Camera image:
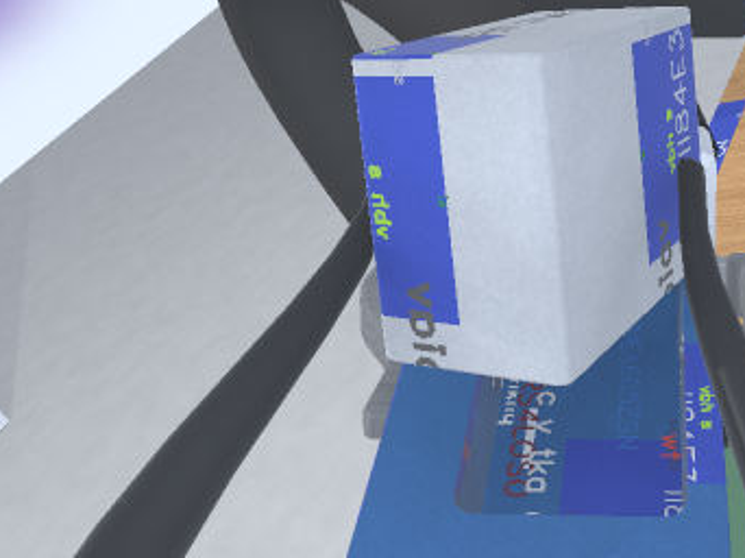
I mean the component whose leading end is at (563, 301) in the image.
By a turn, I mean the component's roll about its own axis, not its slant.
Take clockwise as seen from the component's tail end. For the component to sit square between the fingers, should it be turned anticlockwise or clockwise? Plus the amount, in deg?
26° anticlockwise

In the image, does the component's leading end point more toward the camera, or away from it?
Away
